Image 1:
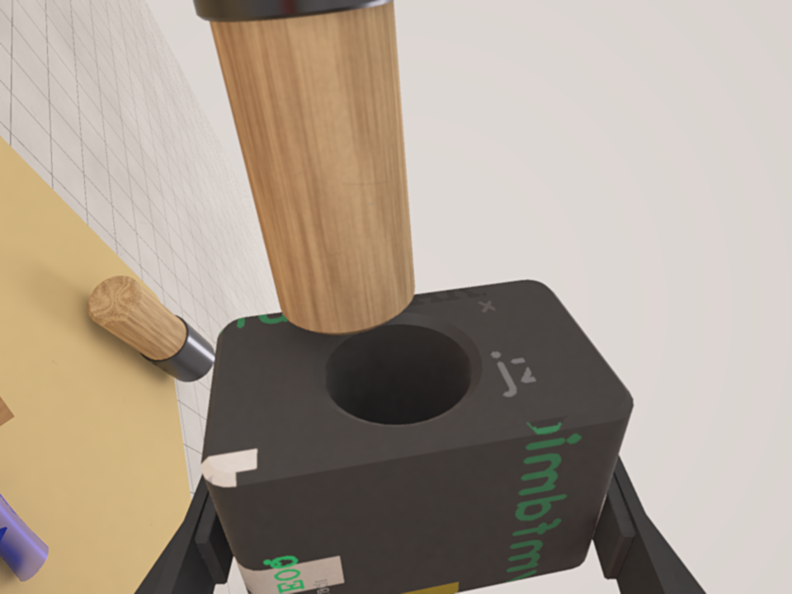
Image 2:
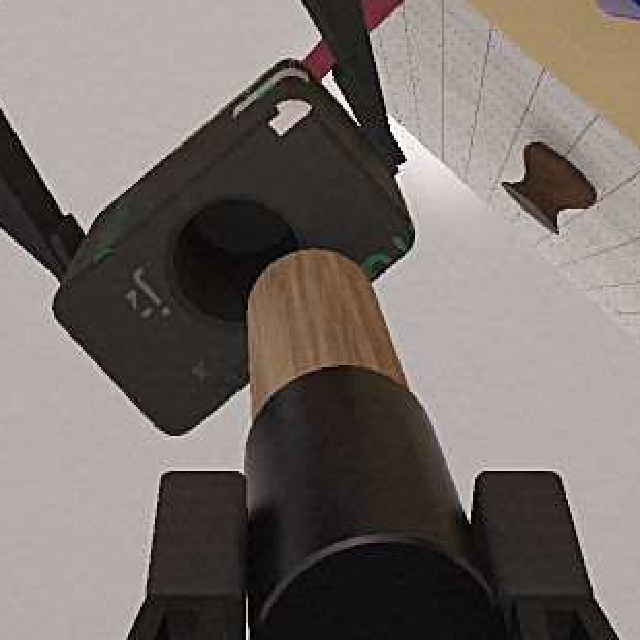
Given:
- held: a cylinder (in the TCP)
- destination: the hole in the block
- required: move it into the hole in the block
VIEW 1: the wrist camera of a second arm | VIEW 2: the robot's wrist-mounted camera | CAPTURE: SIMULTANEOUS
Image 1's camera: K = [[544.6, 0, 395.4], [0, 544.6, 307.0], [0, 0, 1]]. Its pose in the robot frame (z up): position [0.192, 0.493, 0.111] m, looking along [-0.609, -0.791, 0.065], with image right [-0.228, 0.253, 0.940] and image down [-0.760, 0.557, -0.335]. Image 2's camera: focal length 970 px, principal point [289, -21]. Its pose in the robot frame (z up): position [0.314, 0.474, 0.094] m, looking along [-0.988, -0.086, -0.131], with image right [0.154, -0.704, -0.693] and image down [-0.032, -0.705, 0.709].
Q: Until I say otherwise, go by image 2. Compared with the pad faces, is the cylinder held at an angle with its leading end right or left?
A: left
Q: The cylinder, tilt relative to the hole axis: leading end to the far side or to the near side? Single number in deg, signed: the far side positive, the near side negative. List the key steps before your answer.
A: Leading end at [311, 307]
50 mm back along its center line: [343, 471]
If it were straight, that would be at [324, 474]
The difference has a component of 2.9 px to the near side
At about 7.0 px/mm, that's 2.9 / 7.0 = 0.4 mm
Its back end leans asin(0.4 / 50) = 0° that way
=> 0
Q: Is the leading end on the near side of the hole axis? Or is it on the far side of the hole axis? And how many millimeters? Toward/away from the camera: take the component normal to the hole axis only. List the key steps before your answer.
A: Image 2: leading end at [311, 307], hole at [236, 264]
Image 1: leading end at [348, 300], hole at [397, 362]
Let g be the gap along the axis, d the offset away from image 2's camera, and s the offset to the right in image 2
s ≈ 14.0 mm
In image 2 it looks 6.3 mm out along the axis: 0.39 g + 0.92 d - 0.09 s = 6.3
In image 1 it looks 11.3 mm out along the axis: 0.75 g + 0.56 d + 0.35 s = 11.3
Solving: g = 3.5 mm, d = 6.7 mm
=> 6.7 mm to the far side
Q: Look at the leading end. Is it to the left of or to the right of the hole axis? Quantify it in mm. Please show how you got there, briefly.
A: Leading end at [311, 307], hole at [236, 264]
Gap along the axis ≈ 3.3 mm
Pushed straight in, it lands at [310, 299]
Its miss has a component of 74.5 px right
Scale that way ≈ 5.32 px/mm
Offset = 74.5 / 5.32 = 14.0 mm
=> 14.0 mm right
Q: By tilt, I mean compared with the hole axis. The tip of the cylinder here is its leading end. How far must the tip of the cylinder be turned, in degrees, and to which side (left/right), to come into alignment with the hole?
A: 3 degrees, right
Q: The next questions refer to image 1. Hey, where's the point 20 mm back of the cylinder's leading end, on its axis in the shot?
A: [332, 196]
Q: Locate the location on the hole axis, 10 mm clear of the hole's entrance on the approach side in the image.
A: [395, 312]
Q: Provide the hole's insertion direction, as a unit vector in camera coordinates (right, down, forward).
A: [0.03, 0.81, 0.58]
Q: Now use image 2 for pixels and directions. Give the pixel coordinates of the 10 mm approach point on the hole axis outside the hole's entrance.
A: [234, 287]
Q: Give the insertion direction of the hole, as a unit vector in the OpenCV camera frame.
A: [-0.01, -0.11, 0.99]
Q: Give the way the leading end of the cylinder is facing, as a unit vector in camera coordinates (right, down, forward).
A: [-0.06, -0.10, 0.99]
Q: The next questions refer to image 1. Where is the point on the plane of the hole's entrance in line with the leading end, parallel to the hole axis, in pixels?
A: [350, 315]
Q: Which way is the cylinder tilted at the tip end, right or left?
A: Right
